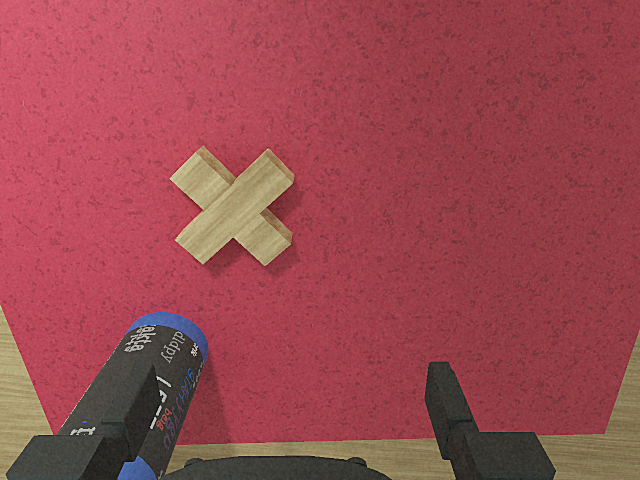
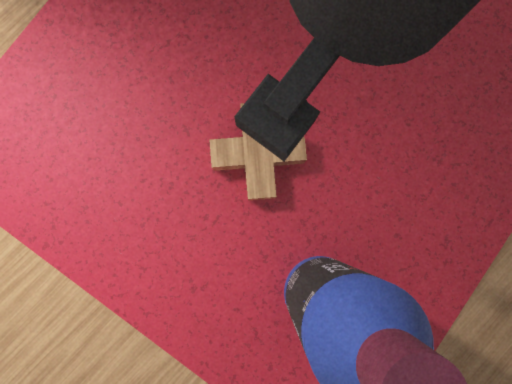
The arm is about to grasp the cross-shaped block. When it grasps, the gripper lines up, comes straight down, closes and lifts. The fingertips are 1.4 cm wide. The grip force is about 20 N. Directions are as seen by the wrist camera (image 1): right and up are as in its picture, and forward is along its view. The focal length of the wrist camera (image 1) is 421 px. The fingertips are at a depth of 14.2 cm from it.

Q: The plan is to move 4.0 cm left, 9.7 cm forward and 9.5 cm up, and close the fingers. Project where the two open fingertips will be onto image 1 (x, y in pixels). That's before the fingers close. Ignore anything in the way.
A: (153, 157) and (312, 156)

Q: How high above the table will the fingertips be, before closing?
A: 0.6 cm

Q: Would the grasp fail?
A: Yes
